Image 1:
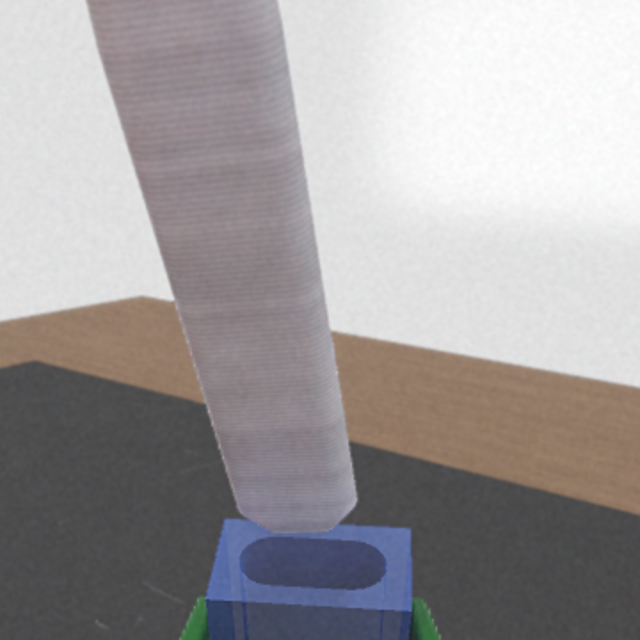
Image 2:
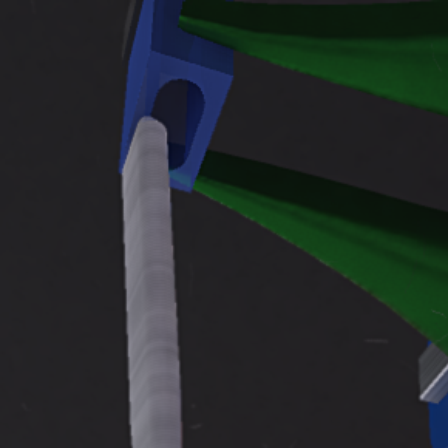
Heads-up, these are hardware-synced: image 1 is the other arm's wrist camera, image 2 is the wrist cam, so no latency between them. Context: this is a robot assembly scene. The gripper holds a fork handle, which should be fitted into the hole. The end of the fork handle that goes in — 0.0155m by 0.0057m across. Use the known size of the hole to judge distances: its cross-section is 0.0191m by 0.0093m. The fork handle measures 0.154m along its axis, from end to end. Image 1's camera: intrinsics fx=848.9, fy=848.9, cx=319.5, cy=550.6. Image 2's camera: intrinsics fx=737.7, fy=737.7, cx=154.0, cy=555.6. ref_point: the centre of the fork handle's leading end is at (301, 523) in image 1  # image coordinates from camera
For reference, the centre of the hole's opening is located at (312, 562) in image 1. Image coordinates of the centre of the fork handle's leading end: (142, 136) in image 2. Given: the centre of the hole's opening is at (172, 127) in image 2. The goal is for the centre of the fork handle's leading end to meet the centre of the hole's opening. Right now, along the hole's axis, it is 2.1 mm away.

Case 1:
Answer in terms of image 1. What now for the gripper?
Swing the fork handle's rear end 9° to the right and 6° away from the viewer, pivoting on its leading end. Shift the fork handle 1.4 mm to the right and 5.4 mm toward the viewer. Then guide it straight in.
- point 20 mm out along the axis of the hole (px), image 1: (313, 432)
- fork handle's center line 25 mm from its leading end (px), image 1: (266, 368)
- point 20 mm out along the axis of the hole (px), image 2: (168, 201)
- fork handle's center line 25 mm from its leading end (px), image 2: (147, 248)
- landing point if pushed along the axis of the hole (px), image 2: (143, 129)
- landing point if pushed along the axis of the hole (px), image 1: (302, 534)

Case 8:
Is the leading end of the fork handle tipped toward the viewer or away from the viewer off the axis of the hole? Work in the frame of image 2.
toward
